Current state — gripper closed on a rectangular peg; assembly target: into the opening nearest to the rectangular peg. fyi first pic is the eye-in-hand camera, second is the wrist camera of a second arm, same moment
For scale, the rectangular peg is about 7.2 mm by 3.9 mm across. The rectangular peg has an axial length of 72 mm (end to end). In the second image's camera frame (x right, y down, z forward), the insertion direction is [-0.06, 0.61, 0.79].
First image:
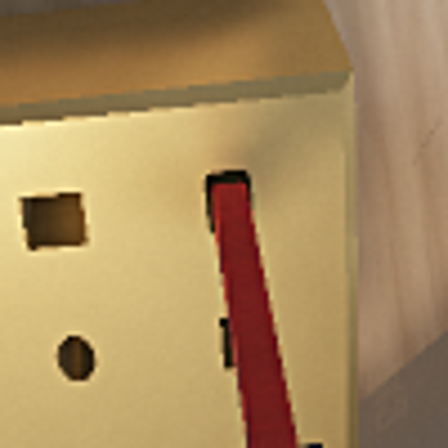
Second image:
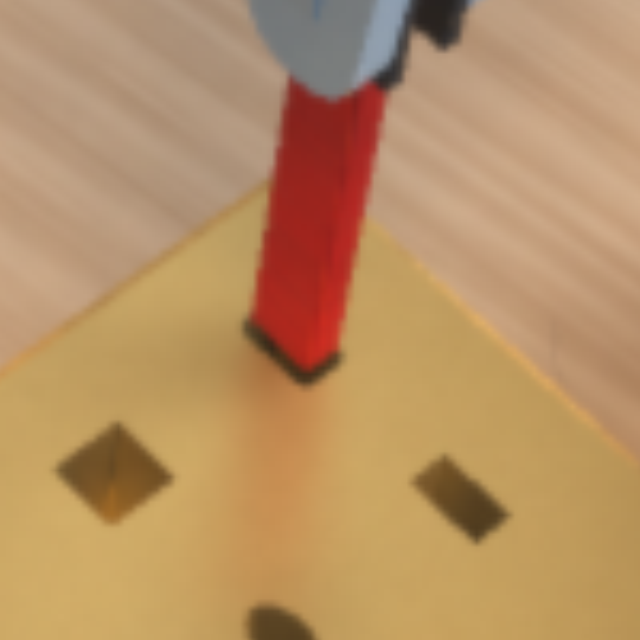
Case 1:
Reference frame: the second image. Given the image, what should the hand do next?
It's lined up and straight, so push it straight in.
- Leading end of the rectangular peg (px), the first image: (230, 210)
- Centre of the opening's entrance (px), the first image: (229, 203)
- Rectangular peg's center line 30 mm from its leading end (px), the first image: (260, 381)
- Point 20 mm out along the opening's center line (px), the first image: (247, 308)
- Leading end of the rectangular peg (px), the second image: (294, 331)
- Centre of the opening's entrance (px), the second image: (292, 341)
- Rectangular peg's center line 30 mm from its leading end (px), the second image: (332, 112)
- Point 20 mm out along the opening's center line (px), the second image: (317, 201)
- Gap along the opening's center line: 1.5 mm
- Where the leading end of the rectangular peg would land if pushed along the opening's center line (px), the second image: (292, 341)
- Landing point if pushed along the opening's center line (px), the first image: (229, 203)
